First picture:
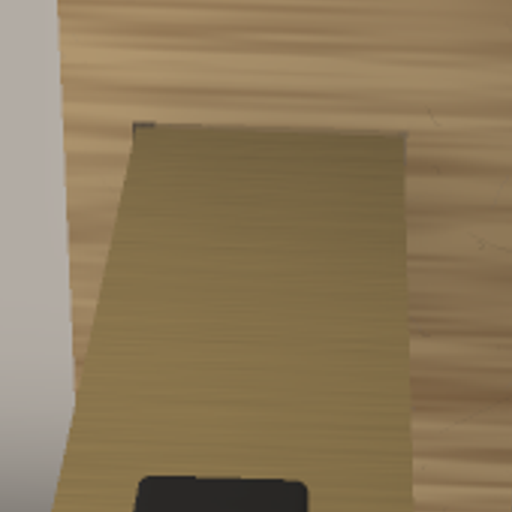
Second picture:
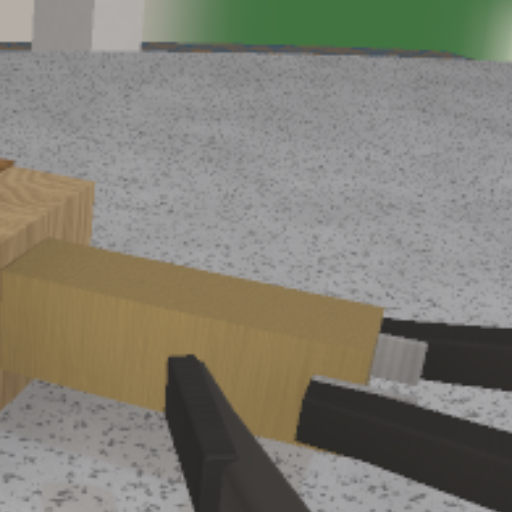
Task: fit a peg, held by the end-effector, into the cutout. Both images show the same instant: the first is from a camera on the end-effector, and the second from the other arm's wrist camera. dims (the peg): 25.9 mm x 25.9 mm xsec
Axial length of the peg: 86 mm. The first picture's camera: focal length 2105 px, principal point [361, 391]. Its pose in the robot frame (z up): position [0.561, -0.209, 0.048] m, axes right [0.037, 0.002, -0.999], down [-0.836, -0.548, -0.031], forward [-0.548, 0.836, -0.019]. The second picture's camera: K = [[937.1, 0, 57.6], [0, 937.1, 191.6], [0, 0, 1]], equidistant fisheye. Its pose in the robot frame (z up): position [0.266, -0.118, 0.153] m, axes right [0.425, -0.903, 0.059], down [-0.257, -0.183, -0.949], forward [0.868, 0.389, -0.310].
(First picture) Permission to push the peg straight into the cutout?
Yes. It's lined up and straight, so slide it straight in.
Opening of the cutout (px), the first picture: [268, 247]
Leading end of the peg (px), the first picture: [268, 249]
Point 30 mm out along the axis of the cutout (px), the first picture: [255, 412]
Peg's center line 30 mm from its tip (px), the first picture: [253, 413]
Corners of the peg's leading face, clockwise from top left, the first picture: [136, 127], [403, 137], [391, 363], [141, 355]
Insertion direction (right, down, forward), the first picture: [0.00, -0.54, 0.84]
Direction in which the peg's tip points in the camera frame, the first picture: [0.00, -0.54, 0.84]
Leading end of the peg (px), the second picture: [24, 301]
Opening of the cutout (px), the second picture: [23, 300]
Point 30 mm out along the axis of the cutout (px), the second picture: [135, 328]
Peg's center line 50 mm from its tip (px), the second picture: [217, 347]
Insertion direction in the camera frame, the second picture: [-0.91, -0.18, 0.38]
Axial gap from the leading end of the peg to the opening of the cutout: 0.3 mm
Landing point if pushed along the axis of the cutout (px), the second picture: [23, 301]
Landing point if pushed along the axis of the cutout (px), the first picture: [268, 248]
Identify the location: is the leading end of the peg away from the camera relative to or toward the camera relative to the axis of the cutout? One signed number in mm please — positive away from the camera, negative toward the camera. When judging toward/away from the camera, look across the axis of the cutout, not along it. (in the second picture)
-0.1
